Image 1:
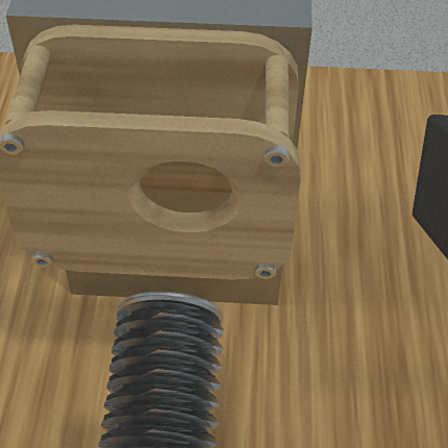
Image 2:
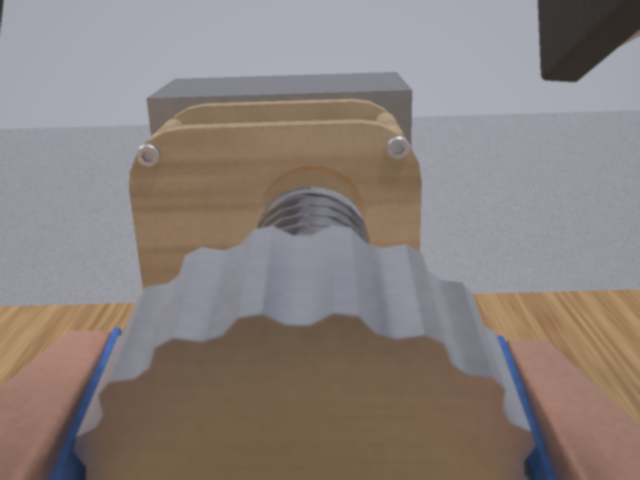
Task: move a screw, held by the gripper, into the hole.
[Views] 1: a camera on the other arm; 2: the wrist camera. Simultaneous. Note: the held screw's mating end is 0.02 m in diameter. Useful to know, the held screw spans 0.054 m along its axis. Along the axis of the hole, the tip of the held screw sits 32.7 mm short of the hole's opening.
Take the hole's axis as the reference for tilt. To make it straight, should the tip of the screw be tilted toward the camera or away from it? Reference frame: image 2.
The tip should be tilted 9° away from the camera.

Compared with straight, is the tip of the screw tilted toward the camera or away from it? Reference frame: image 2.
The tip is tilted 9° toward the camera.

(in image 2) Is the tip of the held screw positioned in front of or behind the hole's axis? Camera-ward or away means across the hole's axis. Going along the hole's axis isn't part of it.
in front

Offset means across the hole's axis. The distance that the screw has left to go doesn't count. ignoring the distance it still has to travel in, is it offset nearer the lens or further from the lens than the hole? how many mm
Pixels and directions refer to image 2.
nearer the lens, 8.4 mm
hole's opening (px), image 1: (184, 198)
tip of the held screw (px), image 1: (171, 310)
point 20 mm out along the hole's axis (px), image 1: (176, 276)
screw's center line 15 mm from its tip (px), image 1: (162, 393)
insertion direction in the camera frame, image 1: [0.06, -0.74, 0.67]
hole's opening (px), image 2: (312, 218)
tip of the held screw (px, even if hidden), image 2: (311, 235)
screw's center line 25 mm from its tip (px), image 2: (309, 323)
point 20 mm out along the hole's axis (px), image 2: (312, 252)
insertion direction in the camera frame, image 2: [0.00, -0.36, 0.93]
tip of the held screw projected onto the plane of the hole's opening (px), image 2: (313, 182)
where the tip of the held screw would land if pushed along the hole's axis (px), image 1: (185, 173)
